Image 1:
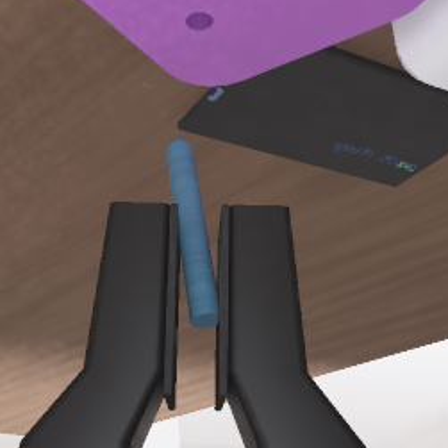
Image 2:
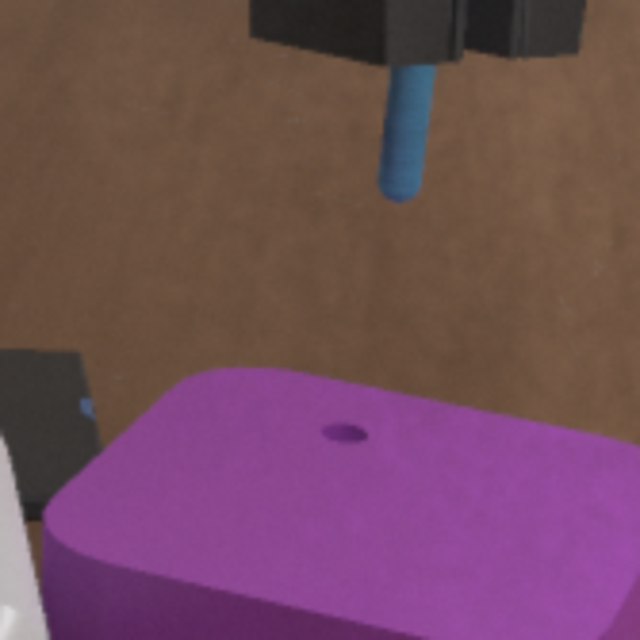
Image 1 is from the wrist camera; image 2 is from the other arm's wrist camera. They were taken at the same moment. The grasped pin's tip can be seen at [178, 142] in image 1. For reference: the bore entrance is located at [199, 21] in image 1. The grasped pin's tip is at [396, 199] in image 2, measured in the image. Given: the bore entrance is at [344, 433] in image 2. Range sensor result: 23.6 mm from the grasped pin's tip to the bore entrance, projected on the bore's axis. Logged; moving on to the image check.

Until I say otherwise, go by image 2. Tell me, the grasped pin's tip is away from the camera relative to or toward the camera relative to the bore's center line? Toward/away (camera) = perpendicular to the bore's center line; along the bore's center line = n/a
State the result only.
Away
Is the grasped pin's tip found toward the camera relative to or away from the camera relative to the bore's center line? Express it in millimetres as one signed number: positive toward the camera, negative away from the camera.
-3
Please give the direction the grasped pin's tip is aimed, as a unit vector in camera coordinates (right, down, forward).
[-0.08, 0.84, 0.54]
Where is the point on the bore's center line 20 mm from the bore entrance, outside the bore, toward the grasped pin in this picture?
[364, 241]
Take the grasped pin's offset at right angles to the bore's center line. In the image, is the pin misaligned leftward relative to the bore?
No
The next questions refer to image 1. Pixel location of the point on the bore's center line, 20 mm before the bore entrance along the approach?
[203, 120]
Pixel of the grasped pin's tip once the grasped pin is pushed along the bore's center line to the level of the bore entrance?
[175, 23]
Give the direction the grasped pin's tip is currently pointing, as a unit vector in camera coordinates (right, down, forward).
[-0.15, -0.80, 0.58]
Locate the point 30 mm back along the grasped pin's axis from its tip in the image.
[204, 312]
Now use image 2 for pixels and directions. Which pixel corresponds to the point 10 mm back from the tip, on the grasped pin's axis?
[407, 106]
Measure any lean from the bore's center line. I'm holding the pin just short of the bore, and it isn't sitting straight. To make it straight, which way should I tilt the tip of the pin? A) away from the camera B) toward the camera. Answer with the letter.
B
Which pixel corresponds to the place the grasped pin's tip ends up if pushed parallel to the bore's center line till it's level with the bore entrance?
[372, 424]
